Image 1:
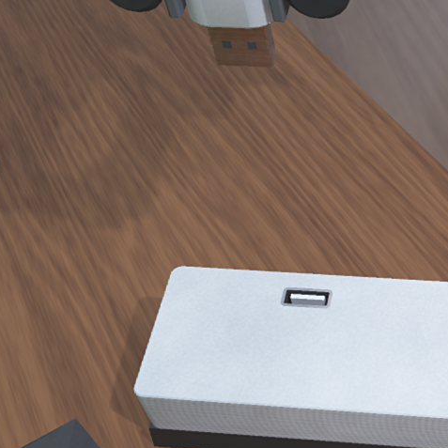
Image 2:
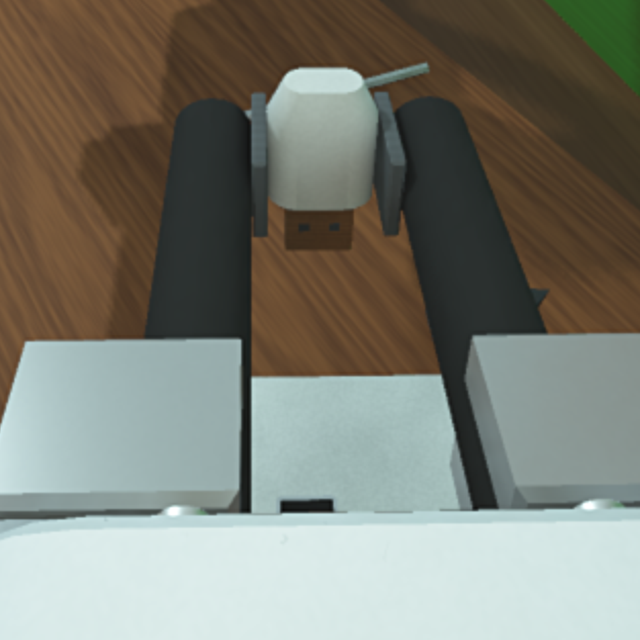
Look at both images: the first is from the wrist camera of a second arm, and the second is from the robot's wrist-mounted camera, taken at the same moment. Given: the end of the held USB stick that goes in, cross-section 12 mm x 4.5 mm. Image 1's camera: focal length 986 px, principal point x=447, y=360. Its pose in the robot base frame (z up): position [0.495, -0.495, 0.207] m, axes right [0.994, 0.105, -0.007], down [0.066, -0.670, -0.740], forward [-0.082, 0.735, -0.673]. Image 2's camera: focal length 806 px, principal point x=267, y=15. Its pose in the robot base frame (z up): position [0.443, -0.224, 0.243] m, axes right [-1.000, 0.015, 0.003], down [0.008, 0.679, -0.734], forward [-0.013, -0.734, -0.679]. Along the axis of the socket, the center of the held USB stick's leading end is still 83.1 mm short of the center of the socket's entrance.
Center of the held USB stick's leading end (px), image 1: x=247, y=60
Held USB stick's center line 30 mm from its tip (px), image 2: x=322, y=105
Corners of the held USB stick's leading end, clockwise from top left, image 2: x=284, y=233, x=349, y=233, x=351, y=250, x=284, y=251
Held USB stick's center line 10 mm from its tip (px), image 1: x=237, y=20
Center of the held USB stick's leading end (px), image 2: x=317, y=242
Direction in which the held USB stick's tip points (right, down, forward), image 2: [0.00, 0.88, 0.48]
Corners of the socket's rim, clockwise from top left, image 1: x=286, y=289, x=329, y=292, x=326, y=306, x=283, y=303
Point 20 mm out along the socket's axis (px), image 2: x=309, y=456
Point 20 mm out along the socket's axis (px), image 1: x=295, y=252
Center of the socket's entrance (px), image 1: x=306, y=297
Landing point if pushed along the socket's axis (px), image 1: x=306, y=297
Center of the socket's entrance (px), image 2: x=307, y=510
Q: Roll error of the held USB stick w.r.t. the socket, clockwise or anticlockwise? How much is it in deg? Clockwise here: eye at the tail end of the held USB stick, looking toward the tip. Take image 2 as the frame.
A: 0°
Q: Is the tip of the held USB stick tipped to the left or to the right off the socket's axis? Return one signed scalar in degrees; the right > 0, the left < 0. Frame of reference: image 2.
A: 0
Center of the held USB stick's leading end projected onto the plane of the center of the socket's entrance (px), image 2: x=307, y=510
